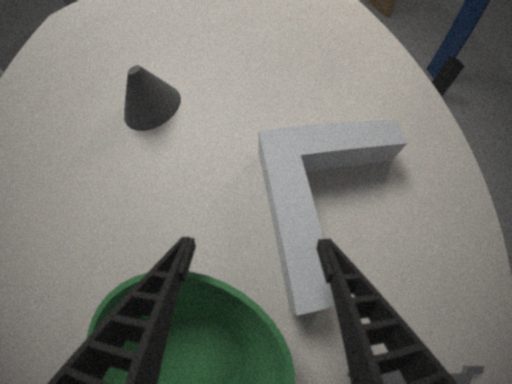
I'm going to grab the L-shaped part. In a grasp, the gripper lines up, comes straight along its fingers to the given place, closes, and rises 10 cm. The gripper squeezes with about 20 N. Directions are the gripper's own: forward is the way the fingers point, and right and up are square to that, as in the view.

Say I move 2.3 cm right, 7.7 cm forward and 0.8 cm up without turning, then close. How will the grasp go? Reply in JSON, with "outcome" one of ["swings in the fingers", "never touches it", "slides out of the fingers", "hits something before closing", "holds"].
{"outcome": "holds"}

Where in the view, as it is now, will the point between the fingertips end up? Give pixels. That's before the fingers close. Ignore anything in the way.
(286, 170)

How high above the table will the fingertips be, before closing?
1.0 cm
